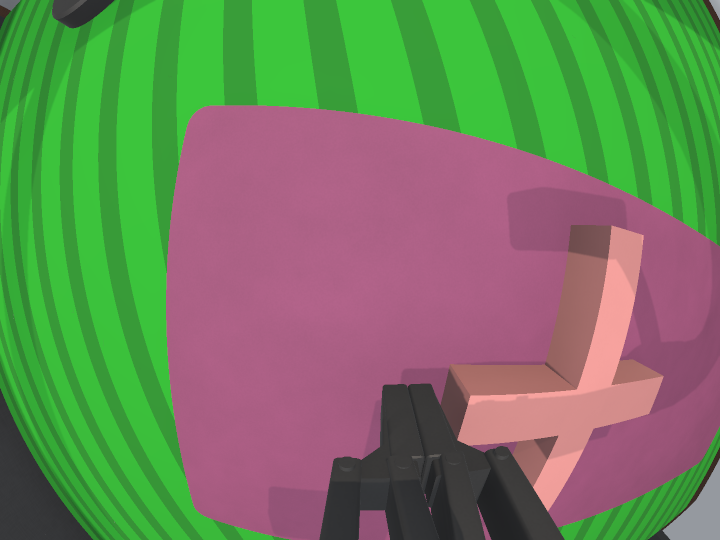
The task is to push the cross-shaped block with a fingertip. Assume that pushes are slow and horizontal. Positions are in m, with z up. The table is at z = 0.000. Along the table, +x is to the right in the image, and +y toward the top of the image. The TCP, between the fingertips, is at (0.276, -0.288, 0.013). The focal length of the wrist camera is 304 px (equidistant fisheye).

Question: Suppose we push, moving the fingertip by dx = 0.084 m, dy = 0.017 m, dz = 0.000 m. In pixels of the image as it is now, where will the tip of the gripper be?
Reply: (580, 349)

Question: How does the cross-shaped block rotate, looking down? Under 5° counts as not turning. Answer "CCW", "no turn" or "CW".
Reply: CW

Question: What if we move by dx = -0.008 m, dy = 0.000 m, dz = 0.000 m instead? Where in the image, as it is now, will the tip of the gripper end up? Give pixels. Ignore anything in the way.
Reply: (385, 403)

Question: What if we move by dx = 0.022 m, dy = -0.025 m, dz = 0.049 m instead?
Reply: (481, 526)
